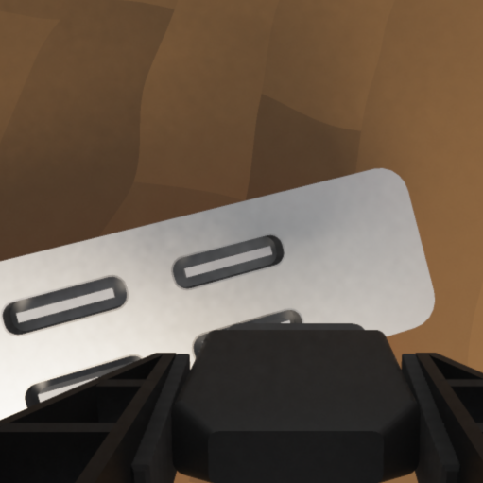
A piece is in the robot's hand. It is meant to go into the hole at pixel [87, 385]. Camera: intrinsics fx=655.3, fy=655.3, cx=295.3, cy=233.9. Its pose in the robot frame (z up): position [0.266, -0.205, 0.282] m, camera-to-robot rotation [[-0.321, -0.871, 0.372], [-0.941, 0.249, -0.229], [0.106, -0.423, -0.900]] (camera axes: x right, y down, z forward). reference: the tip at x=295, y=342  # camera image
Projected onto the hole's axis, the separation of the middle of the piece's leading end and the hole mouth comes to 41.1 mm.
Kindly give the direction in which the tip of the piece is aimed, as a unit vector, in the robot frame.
[0.49, -0.26, -0.83]
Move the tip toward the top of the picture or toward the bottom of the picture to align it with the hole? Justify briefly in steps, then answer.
Tip at x=295, y=342, hole at x=87, y=385
Gap along the axis ≈ 41.1 mm
Pushed straight in, it lands at x=260, y=323
Its miss has a component of 56.6 px toward the top of the picture
Scale that way ≈ 3.9 px/mm
Offset = 56.6 / 3.9 = 14.5 mm
=> Down
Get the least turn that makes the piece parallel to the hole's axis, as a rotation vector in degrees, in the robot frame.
[14, 7, 6]
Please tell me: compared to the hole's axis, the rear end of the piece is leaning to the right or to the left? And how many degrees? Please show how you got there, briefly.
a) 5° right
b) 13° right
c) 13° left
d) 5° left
Tip at x=295, y=342
50 mm back along its center line: x=295, y=457
If it were straight, that would be at x=382, y=387
The difference has a component of 82.0 px to the left
At about 7.38 px/mm, that's 82.0 / 7.38 = 11.1 mm
Its rear end leans asin(11.1 / 50) = 13° that way, so its tip points to the right
=> c
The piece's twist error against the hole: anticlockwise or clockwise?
The twist error is clockwise.
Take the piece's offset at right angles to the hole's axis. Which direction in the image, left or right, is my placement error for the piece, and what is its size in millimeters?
Right, 44.0 mm
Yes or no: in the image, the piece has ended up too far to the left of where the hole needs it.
No
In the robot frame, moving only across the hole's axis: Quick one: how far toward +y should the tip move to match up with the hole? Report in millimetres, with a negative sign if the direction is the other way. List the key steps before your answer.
Move to the right ≈ -44.0 mm, along [-0.24, -0.97, -0.10]
Move toward the bottom of the picture ≈ 14.5 mm, along [-0.89, 0.26, -0.39]
y: -44.0 × -0.97 + 14.5 × 0.26 = 46.4 mm
=> 46.4
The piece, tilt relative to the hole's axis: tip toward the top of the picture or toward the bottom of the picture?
Up
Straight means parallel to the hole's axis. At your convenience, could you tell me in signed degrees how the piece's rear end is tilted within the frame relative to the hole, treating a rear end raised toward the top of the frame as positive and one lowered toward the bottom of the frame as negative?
-10°
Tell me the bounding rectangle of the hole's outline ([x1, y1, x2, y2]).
[24, 355, 147, 416]
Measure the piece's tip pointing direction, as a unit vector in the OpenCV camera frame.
[0.00, -0.14, 0.99]
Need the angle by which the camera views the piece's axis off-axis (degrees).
17°
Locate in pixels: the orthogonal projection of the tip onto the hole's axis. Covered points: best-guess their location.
x=69, y=425
